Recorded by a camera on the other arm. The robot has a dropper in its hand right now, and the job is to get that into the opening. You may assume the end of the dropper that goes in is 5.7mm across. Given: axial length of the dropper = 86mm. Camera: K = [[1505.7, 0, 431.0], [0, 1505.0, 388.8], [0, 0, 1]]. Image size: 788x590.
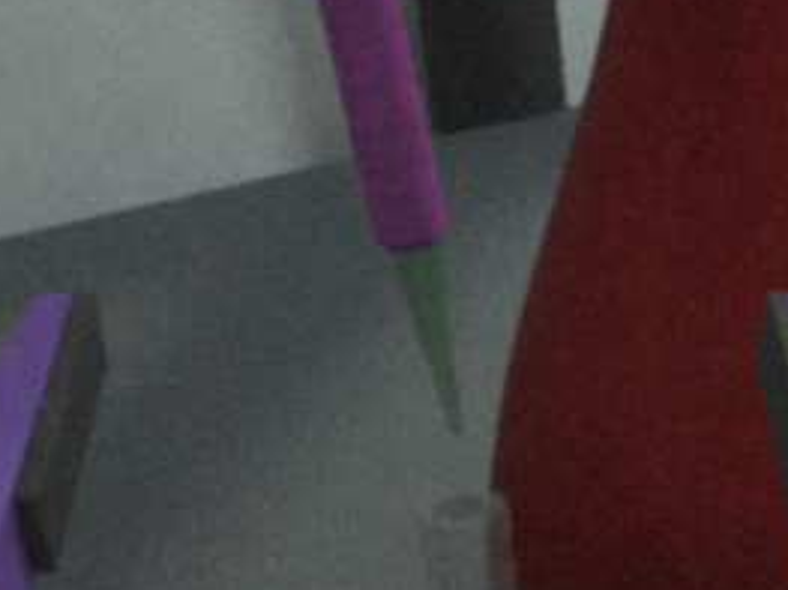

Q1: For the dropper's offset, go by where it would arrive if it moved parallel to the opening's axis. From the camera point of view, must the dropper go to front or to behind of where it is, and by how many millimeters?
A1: To behind, 1.8 mm

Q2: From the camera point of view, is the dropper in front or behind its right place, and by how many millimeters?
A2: In front, 1.8 mm

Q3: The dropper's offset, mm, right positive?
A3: 0.7 mm

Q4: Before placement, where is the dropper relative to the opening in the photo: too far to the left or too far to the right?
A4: It's too far to the right.

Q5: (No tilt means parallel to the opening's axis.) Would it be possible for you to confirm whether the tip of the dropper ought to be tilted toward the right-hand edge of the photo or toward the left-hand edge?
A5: It ought to be tilted toward the left-hand edge.
